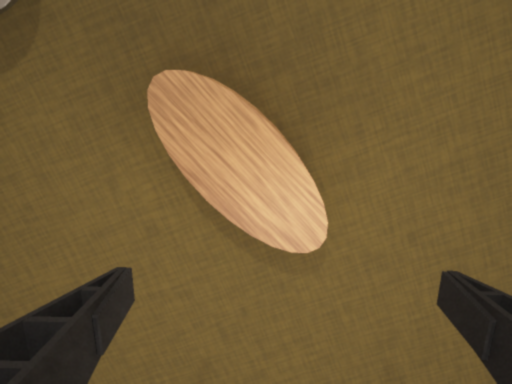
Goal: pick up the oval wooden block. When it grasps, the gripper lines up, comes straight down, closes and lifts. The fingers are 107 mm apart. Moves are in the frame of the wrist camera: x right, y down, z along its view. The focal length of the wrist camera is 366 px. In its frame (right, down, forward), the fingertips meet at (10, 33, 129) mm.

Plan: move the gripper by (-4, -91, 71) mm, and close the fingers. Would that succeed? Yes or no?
No

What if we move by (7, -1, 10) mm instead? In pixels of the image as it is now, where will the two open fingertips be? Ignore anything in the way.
(162, 274) and (445, 277)

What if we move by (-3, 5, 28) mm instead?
(147, 279) and (397, 282)

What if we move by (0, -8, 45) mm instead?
(165, 243) and (390, 245)

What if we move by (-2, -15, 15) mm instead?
(141, 236) and (414, 239)

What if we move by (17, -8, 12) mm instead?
(189, 255) and (468, 258)

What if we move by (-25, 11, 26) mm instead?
(95, 294) and (349, 297)

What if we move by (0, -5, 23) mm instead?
(152, 258) and (411, 261)
